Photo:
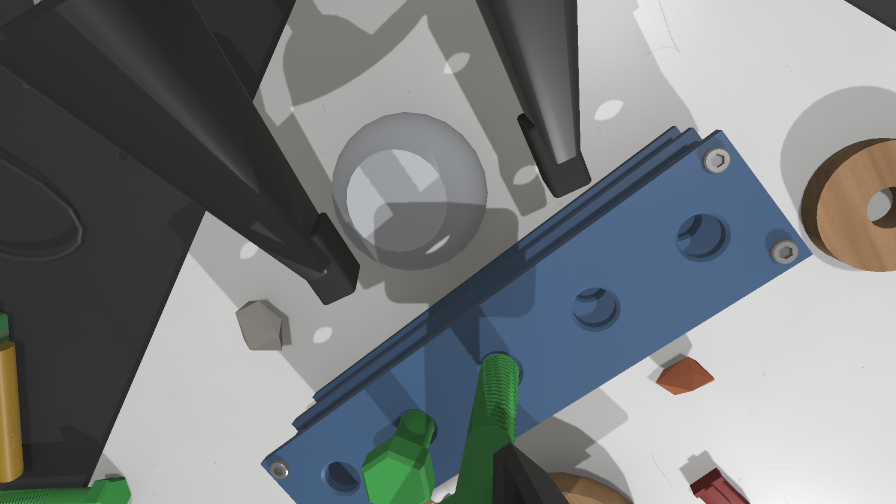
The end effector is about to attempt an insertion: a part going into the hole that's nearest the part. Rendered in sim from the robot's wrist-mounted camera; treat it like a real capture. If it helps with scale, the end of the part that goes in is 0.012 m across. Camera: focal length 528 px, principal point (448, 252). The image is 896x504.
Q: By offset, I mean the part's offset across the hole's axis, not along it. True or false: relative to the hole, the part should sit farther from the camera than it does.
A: True
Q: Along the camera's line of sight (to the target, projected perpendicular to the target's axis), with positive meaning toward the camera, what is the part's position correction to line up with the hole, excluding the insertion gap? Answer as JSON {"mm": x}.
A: {"mm": -1.9}
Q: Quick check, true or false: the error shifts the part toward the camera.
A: True
